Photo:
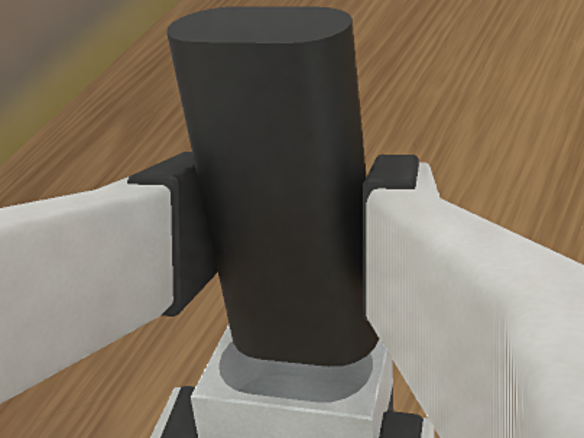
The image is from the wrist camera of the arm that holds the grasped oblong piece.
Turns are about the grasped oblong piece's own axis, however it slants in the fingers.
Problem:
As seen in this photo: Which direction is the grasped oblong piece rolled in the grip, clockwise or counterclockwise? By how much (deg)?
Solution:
7 degrees clockwise

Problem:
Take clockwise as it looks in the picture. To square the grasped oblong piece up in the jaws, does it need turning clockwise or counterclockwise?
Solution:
Counterclockwise
